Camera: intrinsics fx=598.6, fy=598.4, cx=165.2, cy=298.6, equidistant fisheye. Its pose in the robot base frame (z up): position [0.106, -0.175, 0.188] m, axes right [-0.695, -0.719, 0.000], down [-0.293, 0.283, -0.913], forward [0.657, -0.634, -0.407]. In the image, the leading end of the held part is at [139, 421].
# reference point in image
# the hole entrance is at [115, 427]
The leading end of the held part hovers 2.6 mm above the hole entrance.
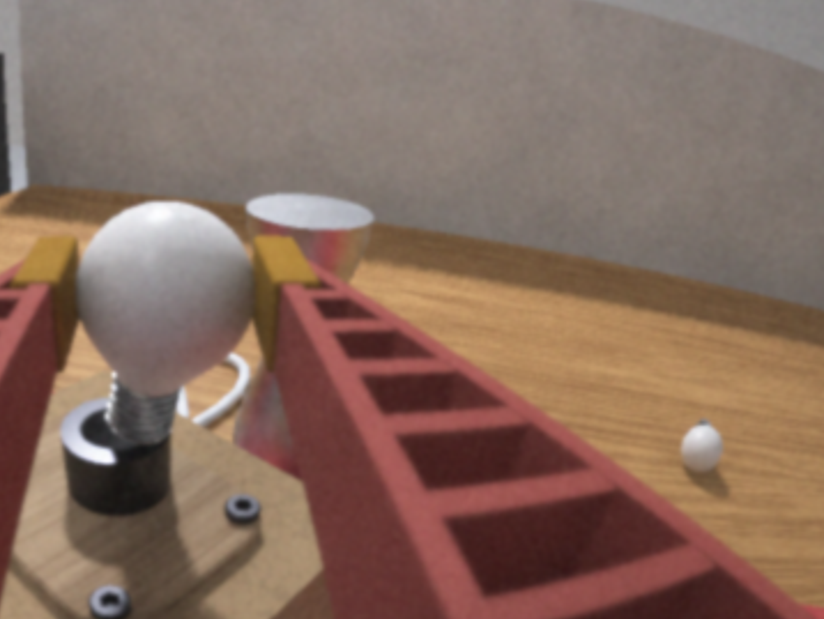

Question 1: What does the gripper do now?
Swing the held part's top 8.9° left and 9.7° away from the camera, pivoting on its bottom. Move the held part 4 mm left and 2 mm away from the camera. Then slide it straight in.
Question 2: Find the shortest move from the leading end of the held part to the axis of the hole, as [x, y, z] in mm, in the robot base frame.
[4.3, 2.1, 0.0]
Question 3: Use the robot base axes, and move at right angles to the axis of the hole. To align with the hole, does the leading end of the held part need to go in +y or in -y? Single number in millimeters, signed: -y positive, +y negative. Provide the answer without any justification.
-2
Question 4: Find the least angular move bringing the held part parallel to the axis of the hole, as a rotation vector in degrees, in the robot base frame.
[-1, 13, 0]
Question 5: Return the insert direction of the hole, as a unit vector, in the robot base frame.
[0.00, 0.00, -1.00]
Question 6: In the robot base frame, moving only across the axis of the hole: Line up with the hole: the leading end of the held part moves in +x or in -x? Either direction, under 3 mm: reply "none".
+x
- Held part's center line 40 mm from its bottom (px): [180, 218]
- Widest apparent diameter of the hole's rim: 73 px
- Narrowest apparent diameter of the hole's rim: 43 px
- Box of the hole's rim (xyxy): [79, 406, 152, 449]
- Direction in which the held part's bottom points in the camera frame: [-0.17, 0.83, 0.54]
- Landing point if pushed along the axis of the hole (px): [140, 433]
